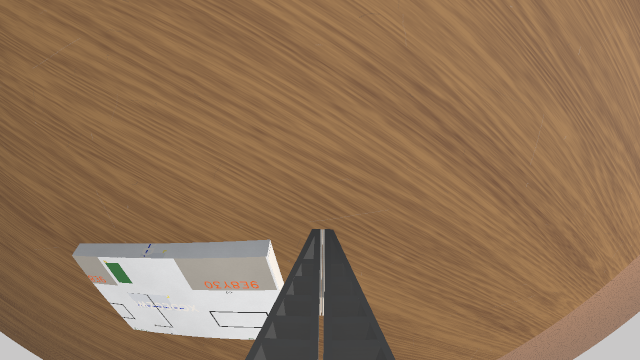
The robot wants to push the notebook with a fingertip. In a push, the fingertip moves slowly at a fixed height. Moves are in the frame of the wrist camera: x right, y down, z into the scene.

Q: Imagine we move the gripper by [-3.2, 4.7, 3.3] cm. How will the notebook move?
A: It slides, and turns clockwise by about 15° (seen from above).

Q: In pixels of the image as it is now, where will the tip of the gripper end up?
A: [267, 306]

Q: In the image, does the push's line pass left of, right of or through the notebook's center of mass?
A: Right of it

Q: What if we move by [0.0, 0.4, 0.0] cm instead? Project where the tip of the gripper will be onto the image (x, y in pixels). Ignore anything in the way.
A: [322, 248]
